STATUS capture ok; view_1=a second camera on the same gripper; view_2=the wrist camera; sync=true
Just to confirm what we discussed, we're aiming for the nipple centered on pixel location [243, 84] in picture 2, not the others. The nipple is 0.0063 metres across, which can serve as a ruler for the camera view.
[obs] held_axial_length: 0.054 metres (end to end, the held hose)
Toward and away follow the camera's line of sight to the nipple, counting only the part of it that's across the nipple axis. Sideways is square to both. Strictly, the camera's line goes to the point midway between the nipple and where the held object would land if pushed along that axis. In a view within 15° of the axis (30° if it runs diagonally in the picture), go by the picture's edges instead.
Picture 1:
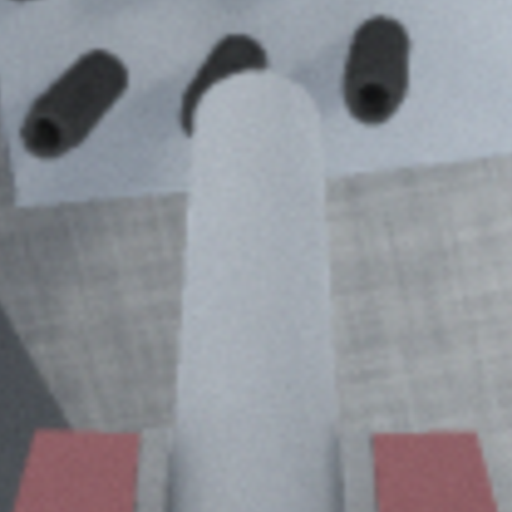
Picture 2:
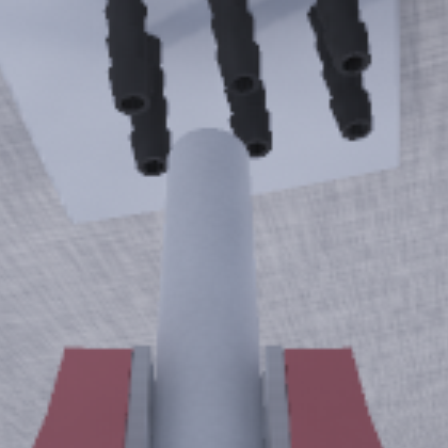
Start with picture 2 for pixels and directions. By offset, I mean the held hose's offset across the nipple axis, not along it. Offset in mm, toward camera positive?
-1.9 mm

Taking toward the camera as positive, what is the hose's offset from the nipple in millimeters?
-1.9 mm

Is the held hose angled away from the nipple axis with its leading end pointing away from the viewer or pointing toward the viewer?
away

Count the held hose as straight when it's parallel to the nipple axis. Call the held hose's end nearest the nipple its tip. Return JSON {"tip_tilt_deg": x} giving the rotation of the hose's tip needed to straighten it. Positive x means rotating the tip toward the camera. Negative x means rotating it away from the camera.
{"tip_tilt_deg": 20}

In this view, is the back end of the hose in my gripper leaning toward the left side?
Yes
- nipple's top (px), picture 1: (206, 118)
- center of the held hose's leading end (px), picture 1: (257, 122)
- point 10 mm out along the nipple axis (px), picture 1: (189, 147)
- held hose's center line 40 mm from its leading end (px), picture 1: (256, 466)
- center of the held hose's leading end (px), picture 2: (208, 160)
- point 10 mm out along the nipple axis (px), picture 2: (253, 142)
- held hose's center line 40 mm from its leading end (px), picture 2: (208, 385)
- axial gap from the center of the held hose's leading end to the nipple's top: 10.4 mm
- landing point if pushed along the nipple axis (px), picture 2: (200, 99)
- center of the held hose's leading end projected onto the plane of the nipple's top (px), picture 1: (269, 94)

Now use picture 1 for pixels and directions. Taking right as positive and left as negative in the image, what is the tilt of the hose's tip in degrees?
-14°

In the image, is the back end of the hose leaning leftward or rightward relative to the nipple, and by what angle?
Rightward, 14°
